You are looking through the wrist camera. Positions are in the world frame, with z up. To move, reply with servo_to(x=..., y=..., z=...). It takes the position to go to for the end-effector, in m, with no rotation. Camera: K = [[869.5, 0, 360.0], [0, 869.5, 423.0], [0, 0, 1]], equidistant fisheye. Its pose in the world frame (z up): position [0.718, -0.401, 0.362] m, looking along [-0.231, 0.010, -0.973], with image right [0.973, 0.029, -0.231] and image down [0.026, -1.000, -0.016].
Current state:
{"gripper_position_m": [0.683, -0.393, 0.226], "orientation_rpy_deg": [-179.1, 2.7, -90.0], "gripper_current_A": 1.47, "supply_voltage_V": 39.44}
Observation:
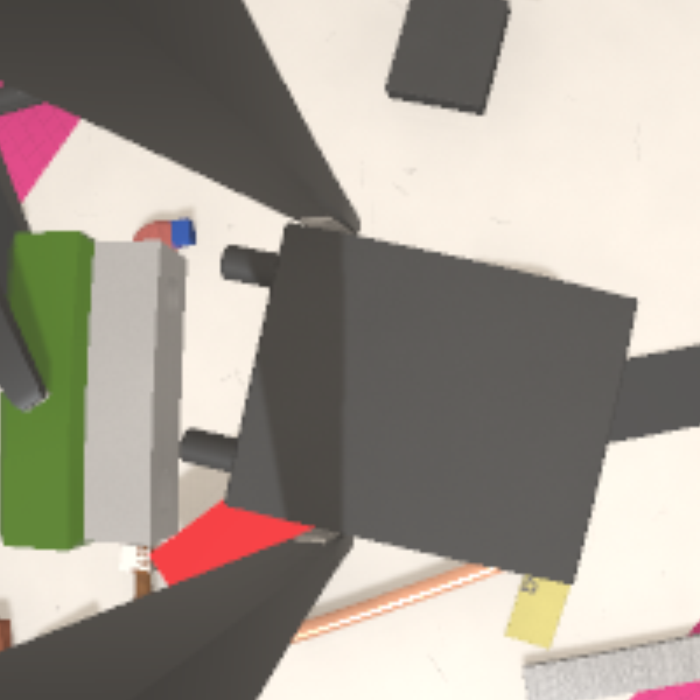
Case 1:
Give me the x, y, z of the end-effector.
[0.683, -0.393, 0.226]
